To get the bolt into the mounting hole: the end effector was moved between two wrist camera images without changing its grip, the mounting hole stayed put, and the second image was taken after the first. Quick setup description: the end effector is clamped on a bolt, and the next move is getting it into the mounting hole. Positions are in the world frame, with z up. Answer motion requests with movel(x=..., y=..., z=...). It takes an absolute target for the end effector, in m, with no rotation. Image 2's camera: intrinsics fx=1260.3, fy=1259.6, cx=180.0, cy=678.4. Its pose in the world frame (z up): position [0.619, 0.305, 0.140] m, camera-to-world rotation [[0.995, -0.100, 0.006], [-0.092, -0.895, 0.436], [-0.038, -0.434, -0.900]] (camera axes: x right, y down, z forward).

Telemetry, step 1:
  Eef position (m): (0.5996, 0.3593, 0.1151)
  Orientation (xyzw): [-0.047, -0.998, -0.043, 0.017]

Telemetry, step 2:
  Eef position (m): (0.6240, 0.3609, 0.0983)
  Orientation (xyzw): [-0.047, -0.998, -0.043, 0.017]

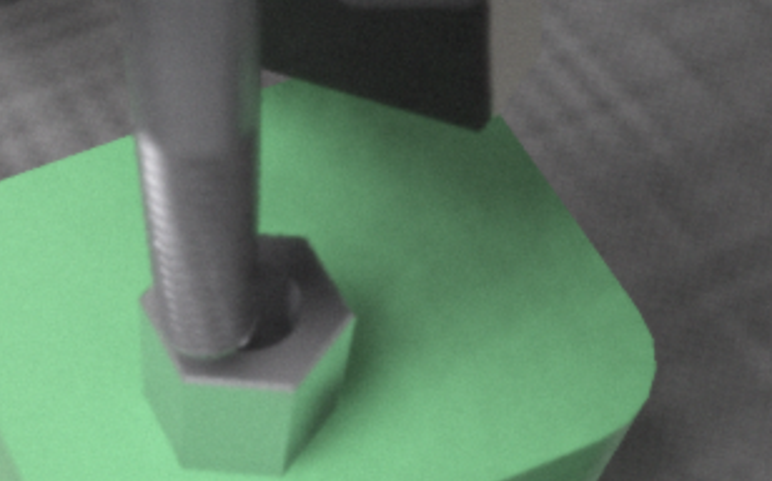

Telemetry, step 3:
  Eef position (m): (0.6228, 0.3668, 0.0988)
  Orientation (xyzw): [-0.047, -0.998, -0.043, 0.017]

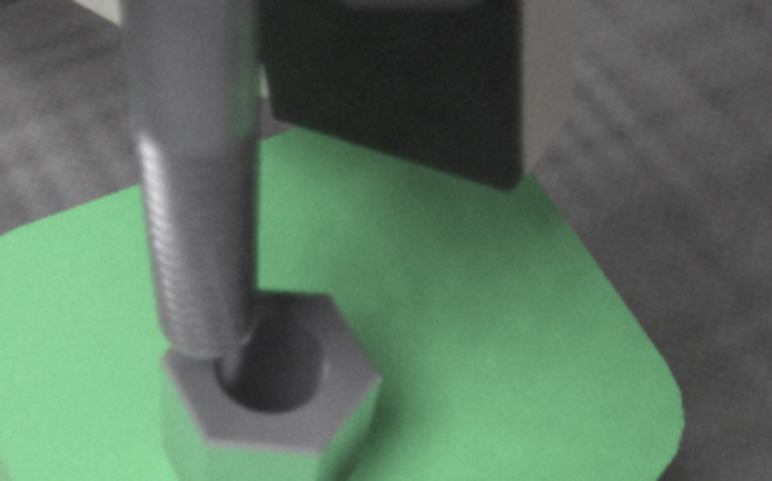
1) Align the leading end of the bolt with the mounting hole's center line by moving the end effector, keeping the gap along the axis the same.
movel(x=0.6277, y=0.3646, z=0.0985)
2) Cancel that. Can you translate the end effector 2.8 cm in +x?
movel(x=0.6508, y=0.3668, z=0.0988)
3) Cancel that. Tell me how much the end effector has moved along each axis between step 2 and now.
(-0.0012, 0.0059, 0.0005)
